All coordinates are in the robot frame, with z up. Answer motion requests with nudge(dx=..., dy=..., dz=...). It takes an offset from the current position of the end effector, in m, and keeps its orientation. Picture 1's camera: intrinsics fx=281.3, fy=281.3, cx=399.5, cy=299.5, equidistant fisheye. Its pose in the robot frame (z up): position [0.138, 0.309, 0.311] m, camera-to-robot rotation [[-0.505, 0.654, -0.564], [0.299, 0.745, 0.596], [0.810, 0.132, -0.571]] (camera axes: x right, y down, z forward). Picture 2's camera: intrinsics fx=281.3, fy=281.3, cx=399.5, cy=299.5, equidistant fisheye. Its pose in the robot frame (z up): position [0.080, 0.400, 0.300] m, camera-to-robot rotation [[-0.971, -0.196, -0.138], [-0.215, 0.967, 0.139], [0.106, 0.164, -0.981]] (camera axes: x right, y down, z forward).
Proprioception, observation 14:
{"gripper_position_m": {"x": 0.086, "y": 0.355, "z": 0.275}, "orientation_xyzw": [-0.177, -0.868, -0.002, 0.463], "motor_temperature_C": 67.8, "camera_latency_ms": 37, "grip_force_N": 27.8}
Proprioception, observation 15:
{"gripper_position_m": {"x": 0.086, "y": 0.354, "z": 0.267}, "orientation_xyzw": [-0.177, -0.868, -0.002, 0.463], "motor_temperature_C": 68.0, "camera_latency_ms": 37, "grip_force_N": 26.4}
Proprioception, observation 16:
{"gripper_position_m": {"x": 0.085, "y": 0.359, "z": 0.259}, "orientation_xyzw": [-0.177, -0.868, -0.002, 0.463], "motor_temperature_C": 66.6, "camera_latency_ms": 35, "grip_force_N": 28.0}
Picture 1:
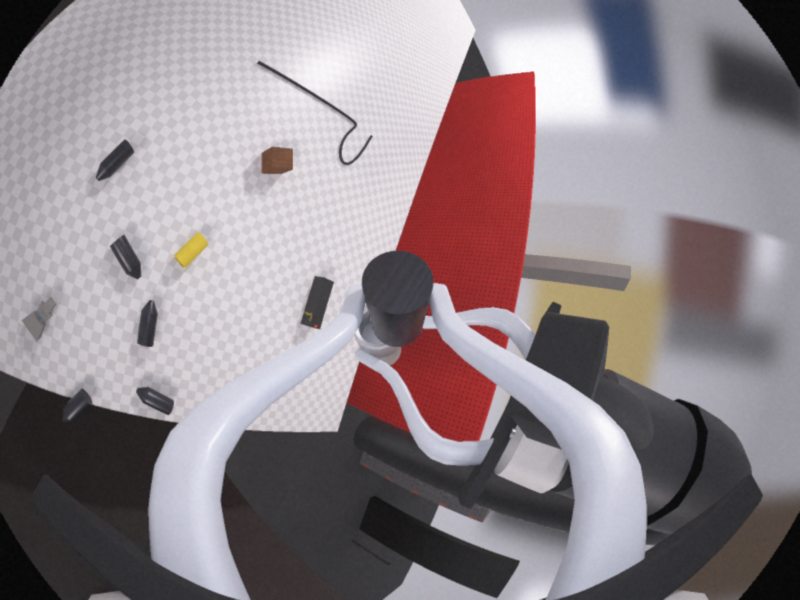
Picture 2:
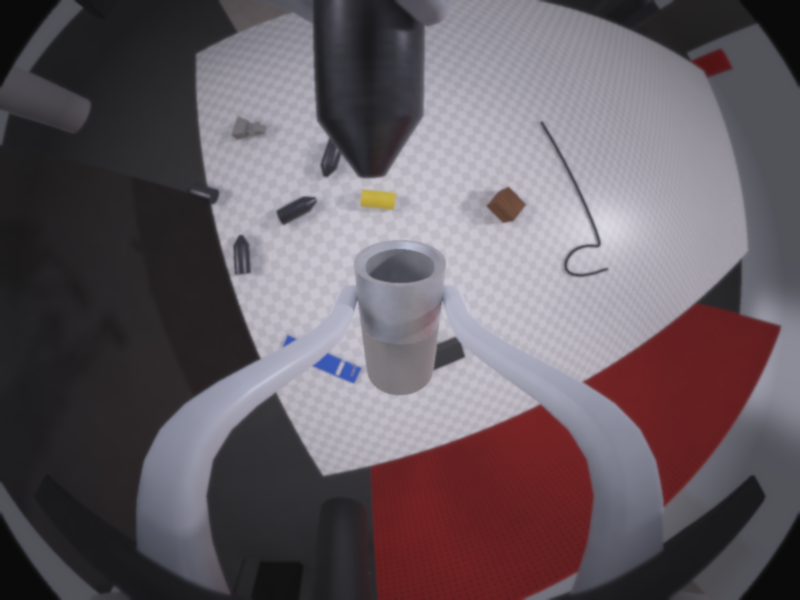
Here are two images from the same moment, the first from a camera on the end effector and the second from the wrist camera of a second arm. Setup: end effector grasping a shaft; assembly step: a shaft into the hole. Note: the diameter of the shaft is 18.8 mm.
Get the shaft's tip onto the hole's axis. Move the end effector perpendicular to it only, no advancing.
nudge(dx=-0.005, dy=-0.008, dz=-0.013)

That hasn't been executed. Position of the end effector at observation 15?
{"x": 0.086, "y": 0.354, "z": 0.267}

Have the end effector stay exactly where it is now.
nudge(dx=0.000, dy=0.000, dz=0.000)
